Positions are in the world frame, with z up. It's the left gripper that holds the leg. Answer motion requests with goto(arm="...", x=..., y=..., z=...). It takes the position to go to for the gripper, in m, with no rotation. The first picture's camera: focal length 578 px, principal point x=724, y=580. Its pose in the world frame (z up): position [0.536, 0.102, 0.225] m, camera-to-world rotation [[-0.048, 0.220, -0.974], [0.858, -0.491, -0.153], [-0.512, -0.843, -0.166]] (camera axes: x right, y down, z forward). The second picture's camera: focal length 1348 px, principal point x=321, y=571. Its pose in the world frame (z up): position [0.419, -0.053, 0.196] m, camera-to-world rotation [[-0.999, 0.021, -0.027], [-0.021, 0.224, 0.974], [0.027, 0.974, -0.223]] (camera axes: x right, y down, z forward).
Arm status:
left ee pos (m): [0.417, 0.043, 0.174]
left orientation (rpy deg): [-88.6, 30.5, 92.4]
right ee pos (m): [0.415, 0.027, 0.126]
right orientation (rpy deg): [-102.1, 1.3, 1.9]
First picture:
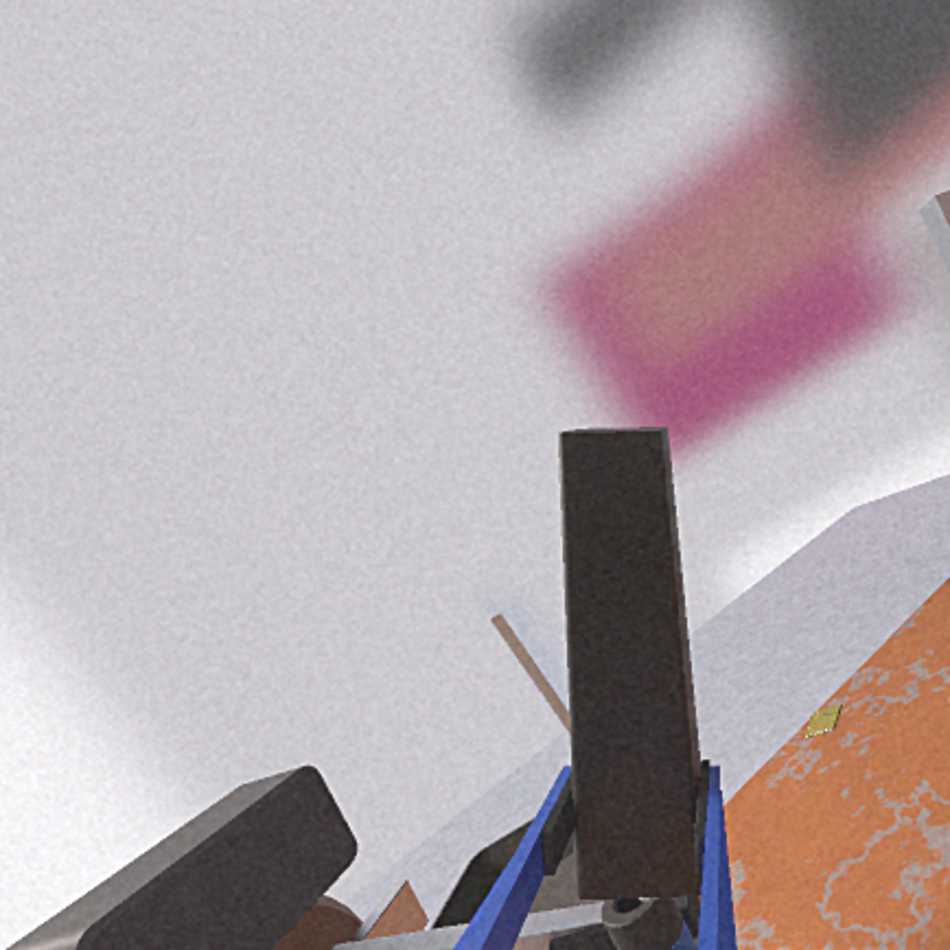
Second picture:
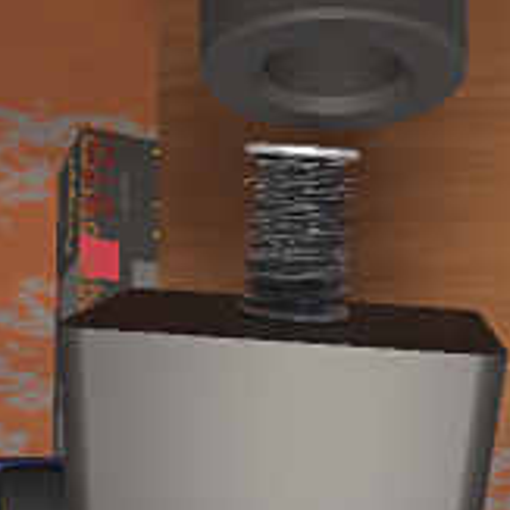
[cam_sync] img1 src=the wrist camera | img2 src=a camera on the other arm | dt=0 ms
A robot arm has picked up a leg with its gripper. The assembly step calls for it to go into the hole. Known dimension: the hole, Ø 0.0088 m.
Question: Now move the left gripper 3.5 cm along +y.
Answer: goto(arm="left", x=0.417, y=0.078, z=0.174)
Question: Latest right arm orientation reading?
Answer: [-102.1, 1.3, 1.9]
